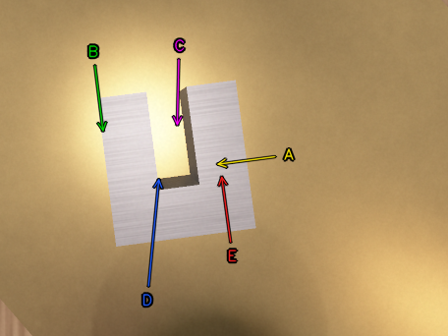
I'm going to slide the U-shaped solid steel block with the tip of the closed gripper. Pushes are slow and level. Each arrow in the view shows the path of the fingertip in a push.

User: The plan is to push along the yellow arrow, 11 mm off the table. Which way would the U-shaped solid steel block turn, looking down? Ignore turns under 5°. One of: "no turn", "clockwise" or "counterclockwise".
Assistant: no turn
